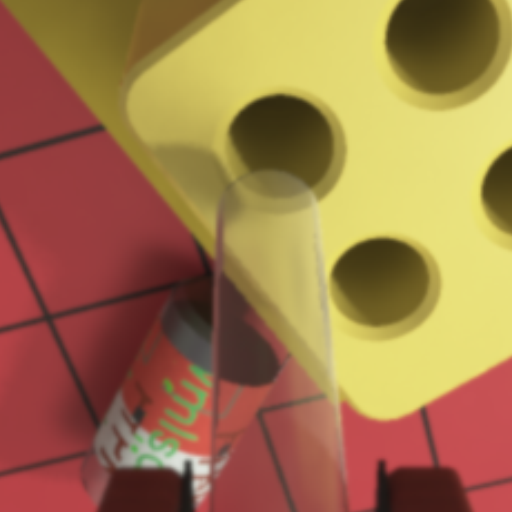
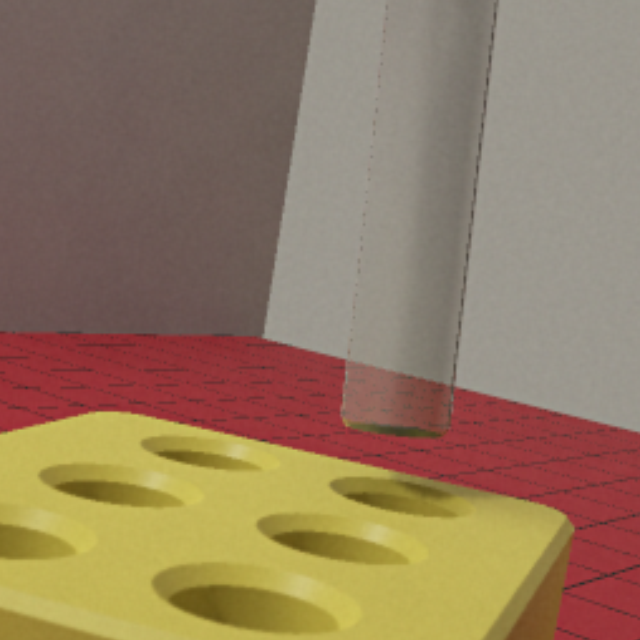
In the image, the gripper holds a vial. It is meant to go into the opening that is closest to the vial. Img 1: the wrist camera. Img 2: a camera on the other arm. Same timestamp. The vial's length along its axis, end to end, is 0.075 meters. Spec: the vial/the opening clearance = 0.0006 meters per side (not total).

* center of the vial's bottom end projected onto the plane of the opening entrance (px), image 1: (266, 190)
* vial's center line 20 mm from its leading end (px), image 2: (413, 258)
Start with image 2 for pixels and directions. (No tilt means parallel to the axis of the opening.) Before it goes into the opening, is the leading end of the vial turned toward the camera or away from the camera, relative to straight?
toward
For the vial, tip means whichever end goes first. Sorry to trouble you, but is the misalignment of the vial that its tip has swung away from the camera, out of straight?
No
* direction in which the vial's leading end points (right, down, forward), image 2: [-0.11, 0.99, 0.06]
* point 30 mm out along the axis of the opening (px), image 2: (447, 232)
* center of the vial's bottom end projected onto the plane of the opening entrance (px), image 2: (385, 484)
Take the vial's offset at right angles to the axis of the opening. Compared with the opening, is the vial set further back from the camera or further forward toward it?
Further back
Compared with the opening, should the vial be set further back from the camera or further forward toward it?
Further forward
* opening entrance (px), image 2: (402, 496)
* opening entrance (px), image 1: (279, 152)
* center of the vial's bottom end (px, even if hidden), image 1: (267, 212)
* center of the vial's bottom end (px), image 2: (394, 430)
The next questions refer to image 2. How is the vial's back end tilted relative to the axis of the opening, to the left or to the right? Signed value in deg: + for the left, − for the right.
3
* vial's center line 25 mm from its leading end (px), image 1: (272, 332)
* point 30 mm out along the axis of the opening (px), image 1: (286, 267)
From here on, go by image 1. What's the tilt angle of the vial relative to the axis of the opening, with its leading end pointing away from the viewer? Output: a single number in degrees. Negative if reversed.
-5
